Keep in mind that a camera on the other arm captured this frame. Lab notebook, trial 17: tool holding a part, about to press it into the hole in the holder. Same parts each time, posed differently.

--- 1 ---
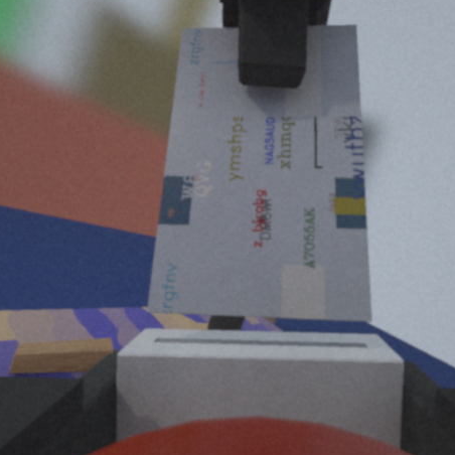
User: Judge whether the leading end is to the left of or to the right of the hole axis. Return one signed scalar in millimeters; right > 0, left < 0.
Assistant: -1.2

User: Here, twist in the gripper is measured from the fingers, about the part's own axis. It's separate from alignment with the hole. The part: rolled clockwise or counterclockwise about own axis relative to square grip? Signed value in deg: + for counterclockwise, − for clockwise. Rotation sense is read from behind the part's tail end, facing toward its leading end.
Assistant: -7.1

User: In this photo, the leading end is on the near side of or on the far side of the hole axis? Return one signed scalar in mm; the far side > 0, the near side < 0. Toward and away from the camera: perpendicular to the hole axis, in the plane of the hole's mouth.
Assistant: -5.5

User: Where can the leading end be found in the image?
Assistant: (257, 317)

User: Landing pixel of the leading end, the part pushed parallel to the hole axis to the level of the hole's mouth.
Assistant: (256, 353)

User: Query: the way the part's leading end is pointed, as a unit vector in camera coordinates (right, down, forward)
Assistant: [-0.03, 0.98, -0.21]

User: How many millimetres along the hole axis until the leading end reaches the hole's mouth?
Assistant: 8.8 mm

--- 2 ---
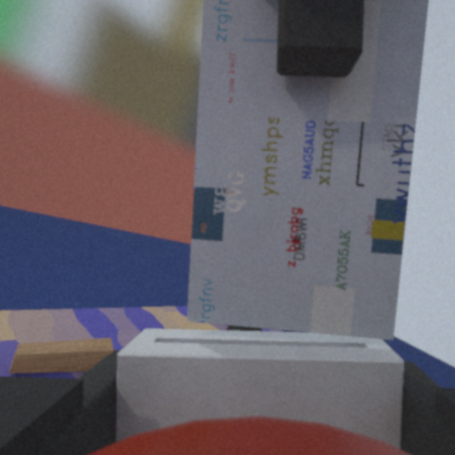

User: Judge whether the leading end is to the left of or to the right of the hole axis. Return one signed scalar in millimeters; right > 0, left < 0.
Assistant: 7.0

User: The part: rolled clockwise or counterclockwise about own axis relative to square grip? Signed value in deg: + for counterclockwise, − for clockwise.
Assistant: -3.2

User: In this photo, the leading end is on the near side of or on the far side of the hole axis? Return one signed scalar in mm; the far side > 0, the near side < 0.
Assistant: 0.6

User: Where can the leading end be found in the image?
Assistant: (287, 330)

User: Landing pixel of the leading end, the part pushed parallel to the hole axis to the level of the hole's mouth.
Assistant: (287, 342)

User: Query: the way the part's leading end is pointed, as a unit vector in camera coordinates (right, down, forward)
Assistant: [-0.07, 1.00, 0.06]

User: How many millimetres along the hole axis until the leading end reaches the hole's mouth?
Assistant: 3.4 mm
